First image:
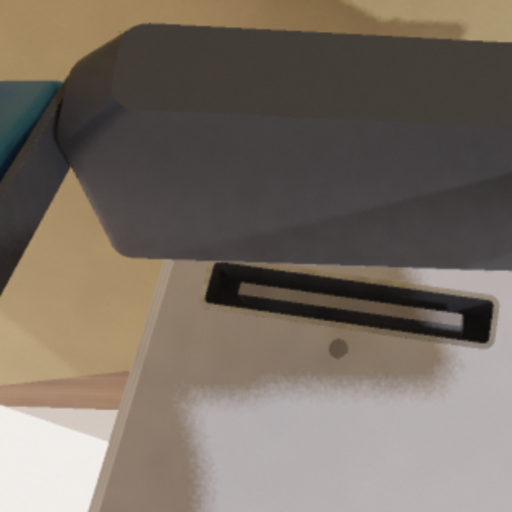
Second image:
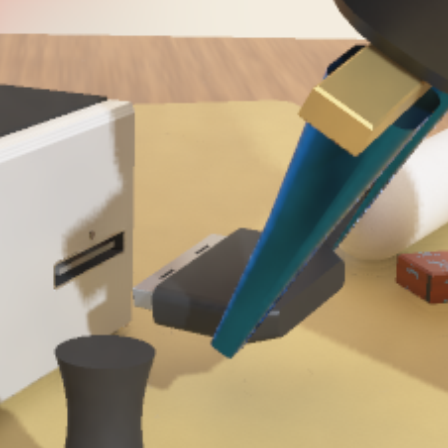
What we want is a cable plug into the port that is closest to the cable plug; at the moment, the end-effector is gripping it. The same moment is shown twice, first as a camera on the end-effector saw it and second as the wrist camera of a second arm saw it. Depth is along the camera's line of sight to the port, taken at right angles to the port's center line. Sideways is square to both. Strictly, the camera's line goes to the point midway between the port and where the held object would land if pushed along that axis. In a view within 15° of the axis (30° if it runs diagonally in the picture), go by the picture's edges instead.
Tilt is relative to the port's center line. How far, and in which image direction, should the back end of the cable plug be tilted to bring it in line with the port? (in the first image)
6° to the left
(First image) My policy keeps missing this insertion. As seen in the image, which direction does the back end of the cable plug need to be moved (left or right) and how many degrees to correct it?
Left, 6 degrees
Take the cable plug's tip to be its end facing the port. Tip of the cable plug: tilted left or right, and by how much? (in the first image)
Left by 6°
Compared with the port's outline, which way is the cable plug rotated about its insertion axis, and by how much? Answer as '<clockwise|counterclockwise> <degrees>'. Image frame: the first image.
counterclockwise 9
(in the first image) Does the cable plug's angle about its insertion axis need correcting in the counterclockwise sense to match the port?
No.
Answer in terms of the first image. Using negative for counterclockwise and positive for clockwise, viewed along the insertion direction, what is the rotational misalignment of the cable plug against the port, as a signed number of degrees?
-9°
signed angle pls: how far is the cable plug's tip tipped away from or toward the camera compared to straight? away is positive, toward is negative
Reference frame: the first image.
+4°
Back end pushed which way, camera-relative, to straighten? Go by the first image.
Away from the camera.
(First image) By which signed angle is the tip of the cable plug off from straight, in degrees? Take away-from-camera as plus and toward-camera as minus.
+4°
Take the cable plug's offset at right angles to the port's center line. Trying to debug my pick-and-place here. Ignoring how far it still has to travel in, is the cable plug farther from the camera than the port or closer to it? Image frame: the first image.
Closer
